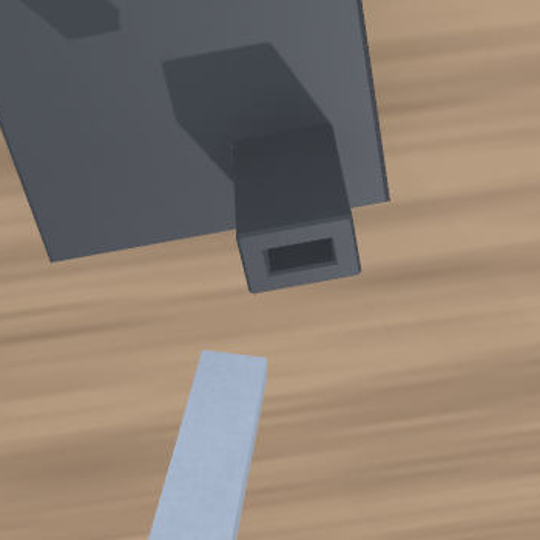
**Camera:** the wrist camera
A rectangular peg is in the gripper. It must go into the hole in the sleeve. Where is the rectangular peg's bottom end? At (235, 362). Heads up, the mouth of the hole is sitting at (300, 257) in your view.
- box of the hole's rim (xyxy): [265, 239, 334, 274]
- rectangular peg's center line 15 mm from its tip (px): (205, 487)
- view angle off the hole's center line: 45°
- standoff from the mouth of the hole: 13.6 mm
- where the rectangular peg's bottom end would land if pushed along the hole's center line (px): (231, 268)
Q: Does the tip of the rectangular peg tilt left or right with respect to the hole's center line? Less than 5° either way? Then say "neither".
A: right
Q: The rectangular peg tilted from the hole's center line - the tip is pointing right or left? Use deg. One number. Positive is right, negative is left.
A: +12
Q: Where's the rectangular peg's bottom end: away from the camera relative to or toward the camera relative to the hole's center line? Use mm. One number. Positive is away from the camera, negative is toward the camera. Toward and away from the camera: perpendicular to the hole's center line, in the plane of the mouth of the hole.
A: +0.8
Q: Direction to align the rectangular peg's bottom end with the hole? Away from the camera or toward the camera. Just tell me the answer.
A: toward
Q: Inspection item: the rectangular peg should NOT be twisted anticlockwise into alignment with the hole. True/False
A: False
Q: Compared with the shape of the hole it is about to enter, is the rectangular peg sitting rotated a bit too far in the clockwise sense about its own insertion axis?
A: Yes
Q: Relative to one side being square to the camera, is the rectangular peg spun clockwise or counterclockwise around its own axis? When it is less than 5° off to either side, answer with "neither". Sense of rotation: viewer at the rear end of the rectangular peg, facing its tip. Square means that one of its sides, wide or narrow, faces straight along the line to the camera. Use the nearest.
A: counterclockwise
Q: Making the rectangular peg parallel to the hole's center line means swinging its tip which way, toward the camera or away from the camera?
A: toward
